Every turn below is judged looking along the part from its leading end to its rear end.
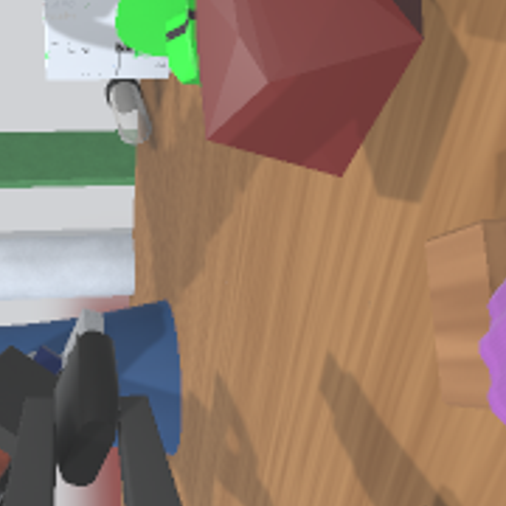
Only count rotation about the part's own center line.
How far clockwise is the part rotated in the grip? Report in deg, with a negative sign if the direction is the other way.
-21
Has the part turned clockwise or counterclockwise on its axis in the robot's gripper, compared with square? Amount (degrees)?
counterclockwise, 21°
